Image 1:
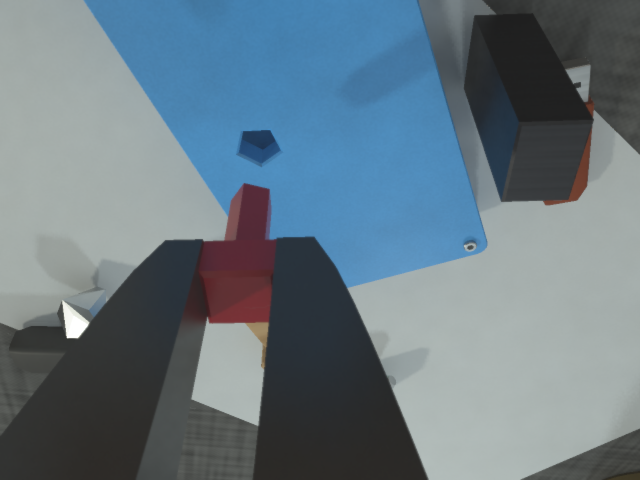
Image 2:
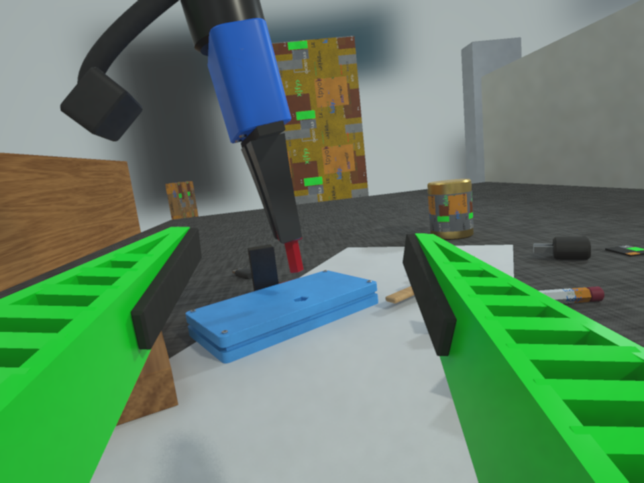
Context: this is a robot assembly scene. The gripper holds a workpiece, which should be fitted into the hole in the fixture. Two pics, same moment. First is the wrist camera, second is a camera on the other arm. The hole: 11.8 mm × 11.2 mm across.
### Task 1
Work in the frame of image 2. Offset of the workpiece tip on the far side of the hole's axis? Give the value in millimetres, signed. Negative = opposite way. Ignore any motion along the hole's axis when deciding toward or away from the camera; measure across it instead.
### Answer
-0.1

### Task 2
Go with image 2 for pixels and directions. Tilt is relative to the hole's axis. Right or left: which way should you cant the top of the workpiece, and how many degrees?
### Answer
Right, 4 degrees

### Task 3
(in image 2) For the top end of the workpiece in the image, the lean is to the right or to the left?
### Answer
left

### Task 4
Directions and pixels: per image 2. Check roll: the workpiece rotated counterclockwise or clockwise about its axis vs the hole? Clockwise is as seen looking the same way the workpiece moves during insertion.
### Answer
clockwise

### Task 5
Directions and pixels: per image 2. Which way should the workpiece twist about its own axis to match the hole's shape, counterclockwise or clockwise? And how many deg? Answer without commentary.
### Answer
counterclockwise, 20°

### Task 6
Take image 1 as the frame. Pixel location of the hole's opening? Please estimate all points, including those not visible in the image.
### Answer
(258, 147)

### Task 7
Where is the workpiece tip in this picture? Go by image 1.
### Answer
(253, 198)

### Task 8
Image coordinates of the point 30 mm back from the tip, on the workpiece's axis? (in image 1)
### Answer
(242, 282)

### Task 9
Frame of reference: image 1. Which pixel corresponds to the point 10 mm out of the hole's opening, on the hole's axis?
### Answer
(256, 169)

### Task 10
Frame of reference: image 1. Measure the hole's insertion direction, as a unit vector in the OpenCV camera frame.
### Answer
[-0.01, -0.70, 0.72]

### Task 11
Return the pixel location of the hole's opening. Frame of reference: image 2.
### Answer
(300, 298)

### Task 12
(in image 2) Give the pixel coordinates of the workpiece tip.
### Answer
(296, 271)

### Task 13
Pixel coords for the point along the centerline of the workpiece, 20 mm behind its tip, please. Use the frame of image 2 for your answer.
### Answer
(291, 245)

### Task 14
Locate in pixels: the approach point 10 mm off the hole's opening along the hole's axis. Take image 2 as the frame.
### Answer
(298, 286)

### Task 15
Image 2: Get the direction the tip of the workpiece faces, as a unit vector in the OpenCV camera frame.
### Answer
[0.18, 0.96, 0.20]

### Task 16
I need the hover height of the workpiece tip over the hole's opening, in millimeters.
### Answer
22.1 mm

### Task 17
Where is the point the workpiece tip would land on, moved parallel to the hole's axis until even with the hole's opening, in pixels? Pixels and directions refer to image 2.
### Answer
(300, 298)

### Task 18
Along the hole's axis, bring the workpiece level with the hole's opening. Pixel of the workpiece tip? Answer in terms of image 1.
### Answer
(258, 146)

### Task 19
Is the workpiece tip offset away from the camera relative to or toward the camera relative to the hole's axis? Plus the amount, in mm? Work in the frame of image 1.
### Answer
toward, 0.2 mm
